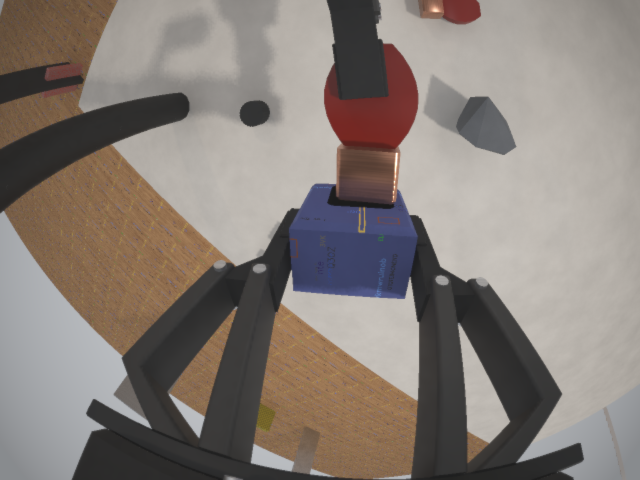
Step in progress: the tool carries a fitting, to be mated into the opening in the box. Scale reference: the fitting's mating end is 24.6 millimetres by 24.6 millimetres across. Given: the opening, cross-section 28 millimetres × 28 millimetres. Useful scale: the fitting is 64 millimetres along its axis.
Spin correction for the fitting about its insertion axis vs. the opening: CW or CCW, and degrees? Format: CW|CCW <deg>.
CCW 5
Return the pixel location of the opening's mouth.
(360, 195)
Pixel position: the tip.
(367, 192)
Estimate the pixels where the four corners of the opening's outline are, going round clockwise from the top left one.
(332, 185), (389, 188), (395, 209), (326, 205)
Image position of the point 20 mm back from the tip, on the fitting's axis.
(369, 148)
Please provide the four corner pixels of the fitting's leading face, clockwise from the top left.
(344, 183), (392, 187), (394, 204), (336, 199)
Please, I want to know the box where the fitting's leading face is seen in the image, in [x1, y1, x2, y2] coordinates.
[336, 183, 394, 204]
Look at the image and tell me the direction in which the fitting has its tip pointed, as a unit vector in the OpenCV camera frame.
[0.00, 0.88, 0.48]
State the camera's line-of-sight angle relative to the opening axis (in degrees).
71
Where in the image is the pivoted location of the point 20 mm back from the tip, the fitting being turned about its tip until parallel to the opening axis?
(369, 148)
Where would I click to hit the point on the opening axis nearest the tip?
(361, 191)
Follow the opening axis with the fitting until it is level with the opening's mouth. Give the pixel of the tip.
(366, 197)
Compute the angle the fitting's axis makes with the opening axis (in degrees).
0
